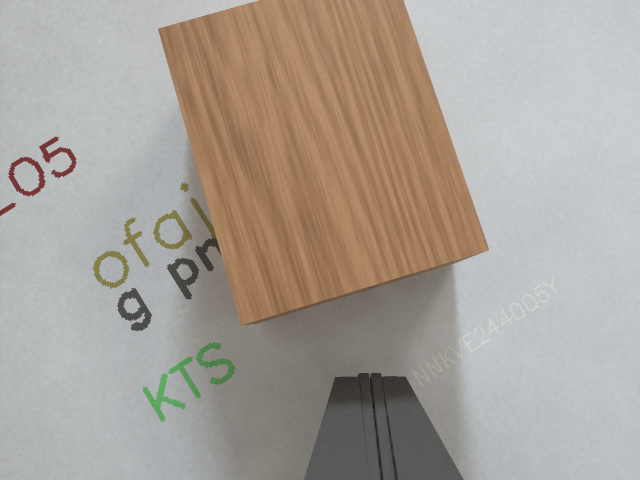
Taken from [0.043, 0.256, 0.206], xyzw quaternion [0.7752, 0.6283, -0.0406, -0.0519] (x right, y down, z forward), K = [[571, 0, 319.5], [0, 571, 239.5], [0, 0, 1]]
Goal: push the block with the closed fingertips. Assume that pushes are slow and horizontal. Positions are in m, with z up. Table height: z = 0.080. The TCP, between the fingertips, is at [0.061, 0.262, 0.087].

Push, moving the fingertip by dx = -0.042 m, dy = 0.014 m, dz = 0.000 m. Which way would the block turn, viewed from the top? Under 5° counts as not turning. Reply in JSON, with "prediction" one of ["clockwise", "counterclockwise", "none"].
{"prediction": "counterclockwise"}
